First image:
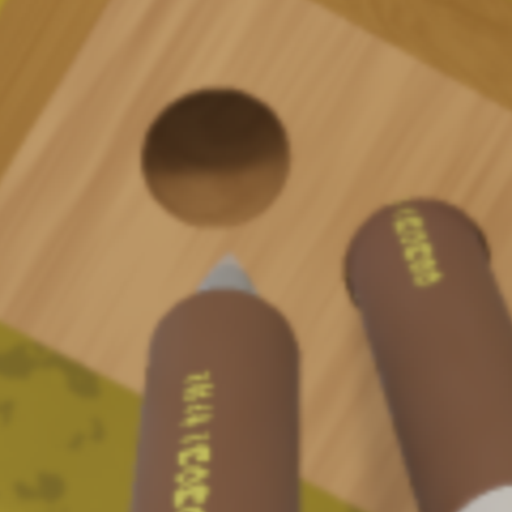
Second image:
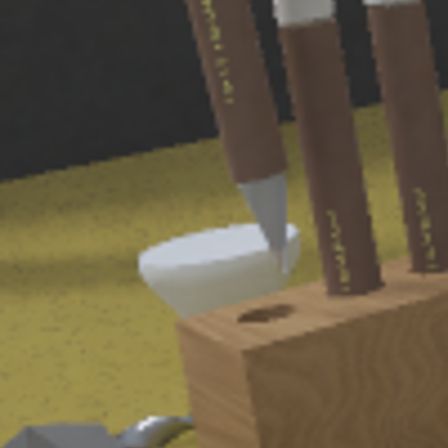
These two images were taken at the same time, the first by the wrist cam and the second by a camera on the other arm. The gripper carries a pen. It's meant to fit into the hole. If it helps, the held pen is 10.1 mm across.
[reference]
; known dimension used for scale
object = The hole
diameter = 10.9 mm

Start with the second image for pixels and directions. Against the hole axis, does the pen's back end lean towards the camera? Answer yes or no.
yes

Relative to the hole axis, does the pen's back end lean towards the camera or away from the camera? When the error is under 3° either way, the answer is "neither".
towards

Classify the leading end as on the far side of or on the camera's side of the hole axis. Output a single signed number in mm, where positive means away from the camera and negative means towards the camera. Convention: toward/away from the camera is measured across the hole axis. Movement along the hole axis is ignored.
-2.8

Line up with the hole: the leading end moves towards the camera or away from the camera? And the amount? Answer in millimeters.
away, 2.8 mm
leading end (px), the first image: [229, 260]
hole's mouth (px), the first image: [216, 158]
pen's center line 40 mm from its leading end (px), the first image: [216, 501]
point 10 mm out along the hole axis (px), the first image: [226, 205]
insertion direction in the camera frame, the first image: [-0.06, -0.31, 0.95]
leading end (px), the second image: [284, 272]
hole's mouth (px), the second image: [267, 314]
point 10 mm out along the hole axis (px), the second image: [256, 258]
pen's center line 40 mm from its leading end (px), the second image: [229, 49]
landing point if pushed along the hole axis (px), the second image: [292, 313]
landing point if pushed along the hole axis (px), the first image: [221, 225]
